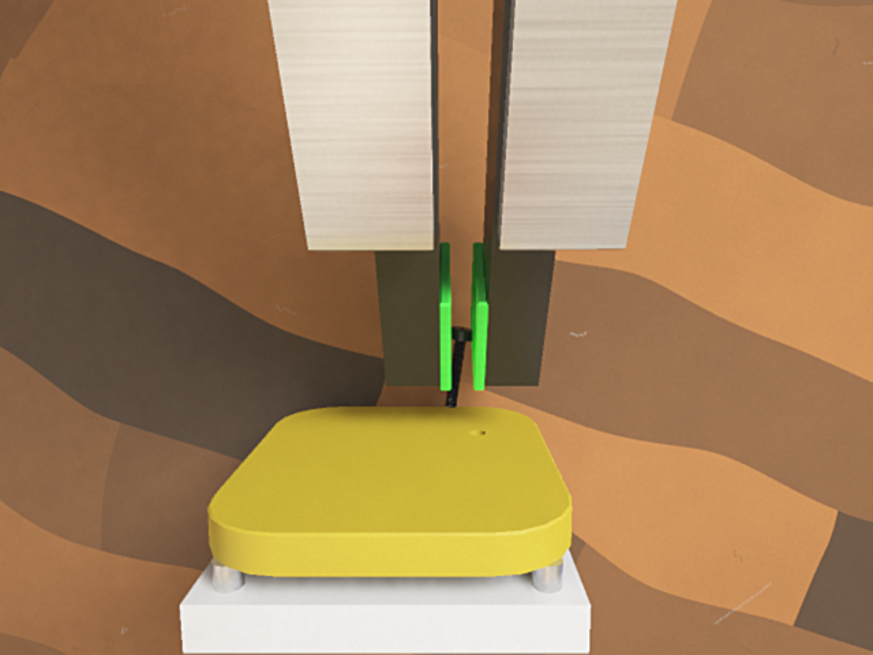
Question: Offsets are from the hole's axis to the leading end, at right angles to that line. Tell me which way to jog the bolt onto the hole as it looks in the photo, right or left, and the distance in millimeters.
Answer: Right, 6.4 millimeters
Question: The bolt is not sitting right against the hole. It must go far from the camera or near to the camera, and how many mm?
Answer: Near to the camera, by 6.2 mm.
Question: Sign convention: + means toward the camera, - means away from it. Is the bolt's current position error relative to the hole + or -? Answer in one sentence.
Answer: The error is -.
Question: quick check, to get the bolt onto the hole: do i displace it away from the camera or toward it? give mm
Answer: toward the camera, 6.2 mm
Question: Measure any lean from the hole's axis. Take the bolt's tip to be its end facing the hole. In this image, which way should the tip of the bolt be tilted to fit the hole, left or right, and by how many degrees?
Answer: Right, 8 degrees
